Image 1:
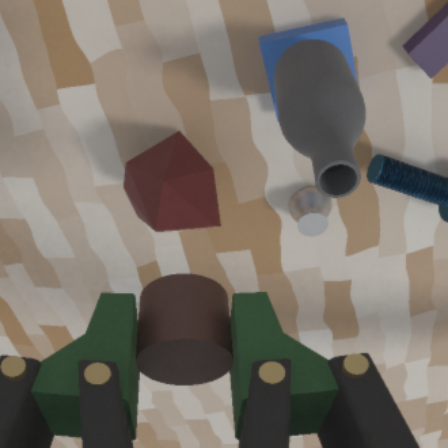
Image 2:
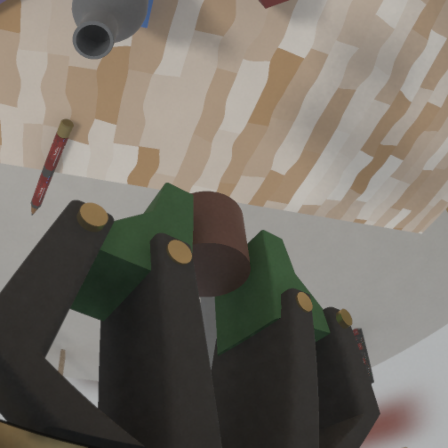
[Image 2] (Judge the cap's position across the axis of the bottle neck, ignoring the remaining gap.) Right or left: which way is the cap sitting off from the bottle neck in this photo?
right

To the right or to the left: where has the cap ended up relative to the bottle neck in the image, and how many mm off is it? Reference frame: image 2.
To the right, 37.8 mm

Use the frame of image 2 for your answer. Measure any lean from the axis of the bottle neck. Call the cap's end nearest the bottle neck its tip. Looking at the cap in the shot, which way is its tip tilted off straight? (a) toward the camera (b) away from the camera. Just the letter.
b

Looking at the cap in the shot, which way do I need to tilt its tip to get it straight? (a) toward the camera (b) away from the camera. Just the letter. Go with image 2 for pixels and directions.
a

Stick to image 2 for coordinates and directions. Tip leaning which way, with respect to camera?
Away from the camera.

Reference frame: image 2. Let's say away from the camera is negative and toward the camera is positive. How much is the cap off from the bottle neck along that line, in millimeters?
-21.3 mm

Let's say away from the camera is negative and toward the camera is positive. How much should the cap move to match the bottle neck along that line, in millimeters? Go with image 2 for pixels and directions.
+21.3 mm

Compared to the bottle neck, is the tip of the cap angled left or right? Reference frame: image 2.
Right.
